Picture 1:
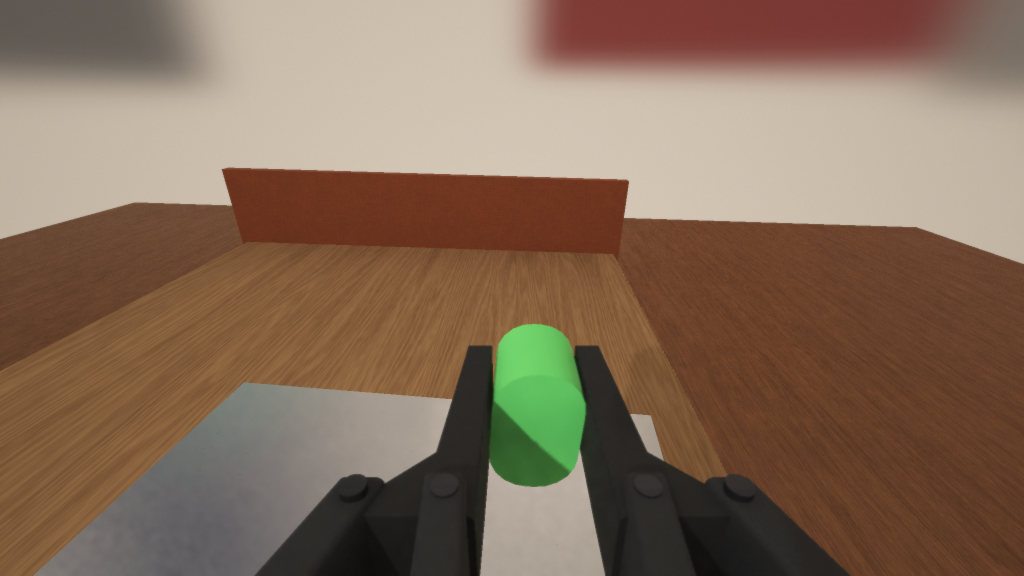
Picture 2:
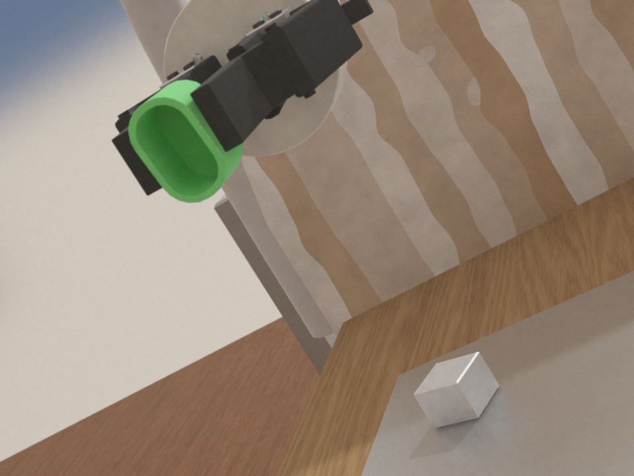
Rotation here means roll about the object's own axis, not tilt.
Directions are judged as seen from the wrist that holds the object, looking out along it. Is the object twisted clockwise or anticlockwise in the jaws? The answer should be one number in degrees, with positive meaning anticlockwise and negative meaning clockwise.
-4

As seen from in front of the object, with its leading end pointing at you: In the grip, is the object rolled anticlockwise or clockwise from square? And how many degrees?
anticlockwise, 4°

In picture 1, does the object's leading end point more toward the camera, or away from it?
away

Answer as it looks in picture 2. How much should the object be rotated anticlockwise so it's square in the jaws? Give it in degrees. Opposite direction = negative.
-4

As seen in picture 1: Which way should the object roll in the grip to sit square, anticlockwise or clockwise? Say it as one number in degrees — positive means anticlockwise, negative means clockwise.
+4
